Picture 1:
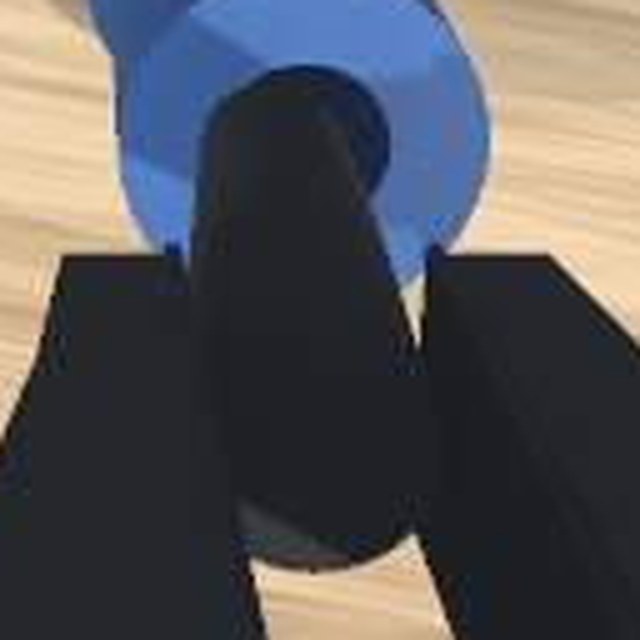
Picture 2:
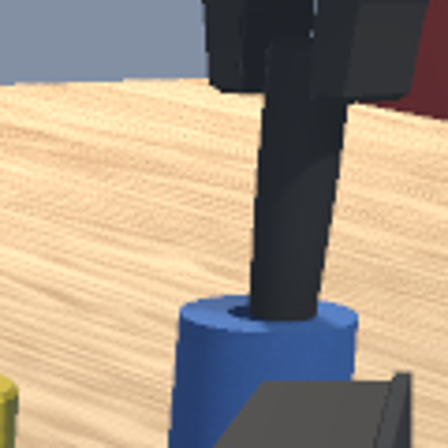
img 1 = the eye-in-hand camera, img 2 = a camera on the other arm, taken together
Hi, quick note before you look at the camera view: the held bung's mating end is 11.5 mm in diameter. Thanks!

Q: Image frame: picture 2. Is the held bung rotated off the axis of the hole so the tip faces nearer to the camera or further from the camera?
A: Further
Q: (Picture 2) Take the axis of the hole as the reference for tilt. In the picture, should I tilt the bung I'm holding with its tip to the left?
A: No
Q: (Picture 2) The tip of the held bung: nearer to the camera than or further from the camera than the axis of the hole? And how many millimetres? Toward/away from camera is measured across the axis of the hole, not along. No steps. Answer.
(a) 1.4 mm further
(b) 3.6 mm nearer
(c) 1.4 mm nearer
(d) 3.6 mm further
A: c
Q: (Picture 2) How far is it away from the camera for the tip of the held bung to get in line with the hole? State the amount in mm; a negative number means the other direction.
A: 1.4
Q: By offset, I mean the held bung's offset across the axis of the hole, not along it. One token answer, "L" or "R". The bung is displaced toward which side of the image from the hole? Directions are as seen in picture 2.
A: R
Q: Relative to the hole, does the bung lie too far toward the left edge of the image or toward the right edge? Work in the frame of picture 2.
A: It lies too far toward the right edge.
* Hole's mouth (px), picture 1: (304, 146)
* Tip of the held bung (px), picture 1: (271, 149)
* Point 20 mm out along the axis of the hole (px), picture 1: (346, 283)
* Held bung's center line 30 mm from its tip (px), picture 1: (301, 365)
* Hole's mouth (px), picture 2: (269, 313)
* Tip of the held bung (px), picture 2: (282, 312)
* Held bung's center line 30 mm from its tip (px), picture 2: (305, 104)
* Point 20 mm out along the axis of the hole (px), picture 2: (281, 173)
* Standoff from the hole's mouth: 0.4 mm
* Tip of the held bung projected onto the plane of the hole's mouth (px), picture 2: (282, 315)
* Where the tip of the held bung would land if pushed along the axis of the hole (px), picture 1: (270, 146)
